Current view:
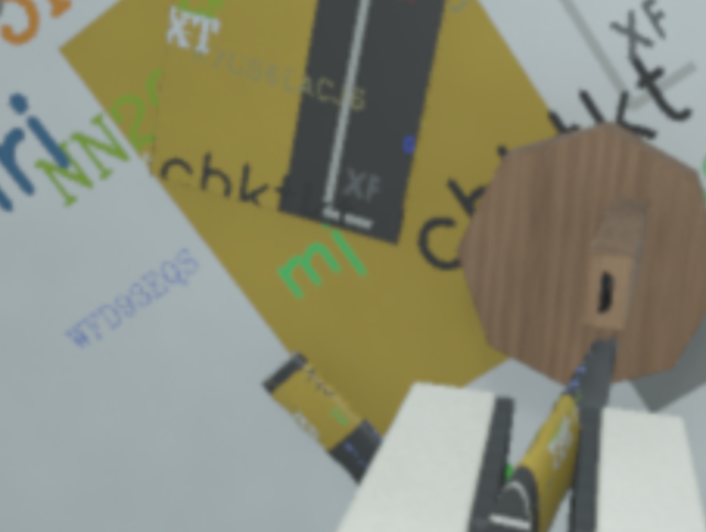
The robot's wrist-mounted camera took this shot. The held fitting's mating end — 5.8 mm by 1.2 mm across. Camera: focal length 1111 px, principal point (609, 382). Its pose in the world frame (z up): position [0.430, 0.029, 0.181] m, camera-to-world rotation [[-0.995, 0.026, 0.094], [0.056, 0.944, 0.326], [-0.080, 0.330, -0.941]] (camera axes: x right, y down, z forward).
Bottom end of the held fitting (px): (611, 357)
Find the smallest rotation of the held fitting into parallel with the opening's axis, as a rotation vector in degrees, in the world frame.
[-1, -5, 0]
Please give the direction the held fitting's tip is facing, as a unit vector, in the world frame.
[-0.08, 0.01, -1.00]
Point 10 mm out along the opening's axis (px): (600, 311)
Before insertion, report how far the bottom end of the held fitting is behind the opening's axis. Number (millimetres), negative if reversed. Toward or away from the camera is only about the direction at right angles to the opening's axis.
+0.2
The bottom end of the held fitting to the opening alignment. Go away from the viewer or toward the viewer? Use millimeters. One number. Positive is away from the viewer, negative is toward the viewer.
-0.2
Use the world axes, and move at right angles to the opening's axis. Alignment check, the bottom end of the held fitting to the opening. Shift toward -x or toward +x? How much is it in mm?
+x, 2.9 mm
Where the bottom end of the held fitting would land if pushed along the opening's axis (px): (626, 300)
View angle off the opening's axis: 15 degrees
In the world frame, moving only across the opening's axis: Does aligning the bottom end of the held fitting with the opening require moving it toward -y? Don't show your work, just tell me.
Yes
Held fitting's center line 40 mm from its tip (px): (541, 485)
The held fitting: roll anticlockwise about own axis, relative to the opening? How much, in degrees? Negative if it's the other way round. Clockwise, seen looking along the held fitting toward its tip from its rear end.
-2
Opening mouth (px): (606, 293)
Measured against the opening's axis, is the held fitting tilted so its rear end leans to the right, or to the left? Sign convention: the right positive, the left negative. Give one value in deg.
-5
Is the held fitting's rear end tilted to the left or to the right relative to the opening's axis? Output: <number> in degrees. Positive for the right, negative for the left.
-5
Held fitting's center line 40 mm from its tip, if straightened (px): (577, 490)
